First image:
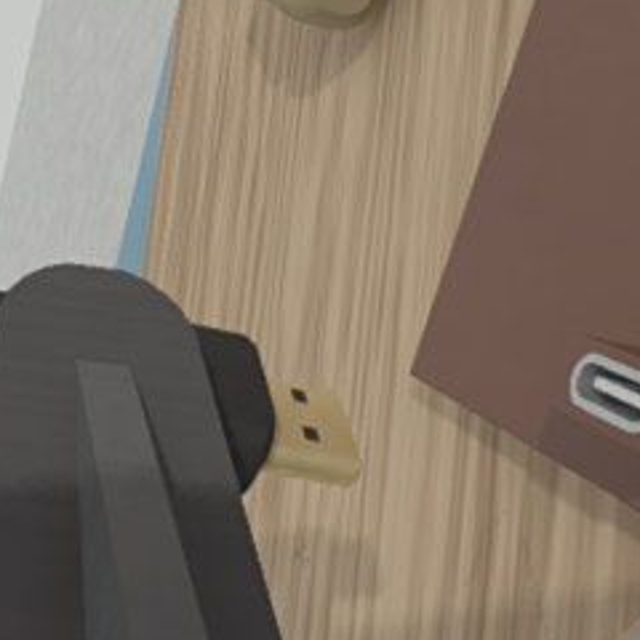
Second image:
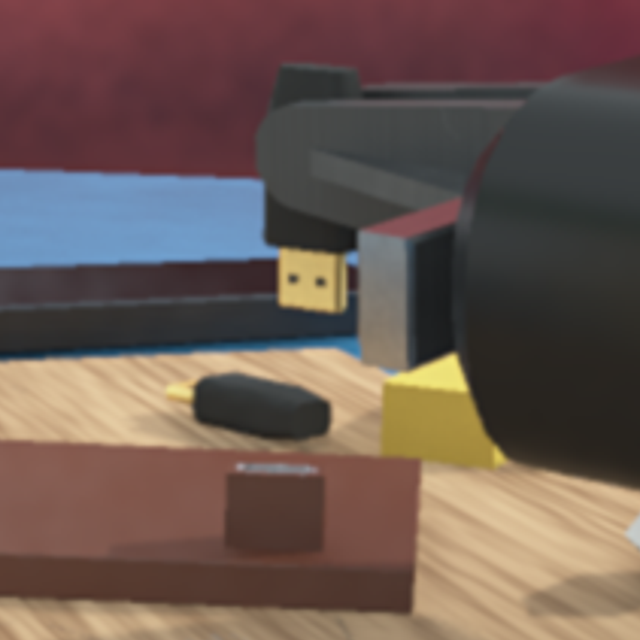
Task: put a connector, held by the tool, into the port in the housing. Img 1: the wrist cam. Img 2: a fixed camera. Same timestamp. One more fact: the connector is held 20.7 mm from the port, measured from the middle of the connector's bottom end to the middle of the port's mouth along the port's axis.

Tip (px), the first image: (343,437)
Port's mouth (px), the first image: (613,391)
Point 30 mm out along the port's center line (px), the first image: (219,304)
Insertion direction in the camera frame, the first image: [0.96, 0.19, 0.21]
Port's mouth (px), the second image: (277,468)
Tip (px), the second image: (311,307)
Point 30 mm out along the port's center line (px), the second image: (283,217)
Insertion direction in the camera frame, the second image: [-0.06, 0.96, 0.26]
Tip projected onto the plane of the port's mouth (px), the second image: (306,482)
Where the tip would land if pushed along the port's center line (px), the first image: (614,492)
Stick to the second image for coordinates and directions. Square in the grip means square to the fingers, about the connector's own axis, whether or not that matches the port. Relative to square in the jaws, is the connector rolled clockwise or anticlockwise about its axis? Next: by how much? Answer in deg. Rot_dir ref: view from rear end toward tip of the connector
Anticlockwise, 9.0 degrees
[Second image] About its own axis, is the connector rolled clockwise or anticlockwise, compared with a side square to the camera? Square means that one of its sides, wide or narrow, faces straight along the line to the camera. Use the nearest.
Clockwise
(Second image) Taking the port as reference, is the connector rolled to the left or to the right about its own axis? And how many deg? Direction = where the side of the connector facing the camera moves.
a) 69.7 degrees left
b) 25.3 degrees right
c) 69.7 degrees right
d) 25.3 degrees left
d
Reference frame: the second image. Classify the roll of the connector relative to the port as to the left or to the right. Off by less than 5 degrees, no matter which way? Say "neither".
Left
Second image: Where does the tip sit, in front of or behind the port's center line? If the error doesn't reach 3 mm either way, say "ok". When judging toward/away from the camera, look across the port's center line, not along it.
In front
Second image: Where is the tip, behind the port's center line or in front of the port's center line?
In front
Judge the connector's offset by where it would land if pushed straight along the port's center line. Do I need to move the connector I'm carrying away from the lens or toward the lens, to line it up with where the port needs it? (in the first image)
I need to move it away from the lens.
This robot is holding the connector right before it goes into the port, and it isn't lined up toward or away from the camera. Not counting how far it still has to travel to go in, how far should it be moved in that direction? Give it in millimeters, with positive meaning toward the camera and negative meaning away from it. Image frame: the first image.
-2.6 mm
